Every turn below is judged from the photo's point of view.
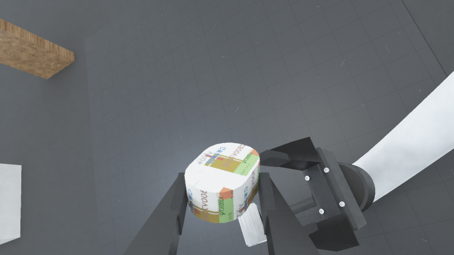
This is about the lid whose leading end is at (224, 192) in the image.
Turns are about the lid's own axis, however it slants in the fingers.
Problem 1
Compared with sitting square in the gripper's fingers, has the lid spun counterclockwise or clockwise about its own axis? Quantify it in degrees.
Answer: Clockwise, 26 deg
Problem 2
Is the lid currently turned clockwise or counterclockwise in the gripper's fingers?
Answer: Clockwise
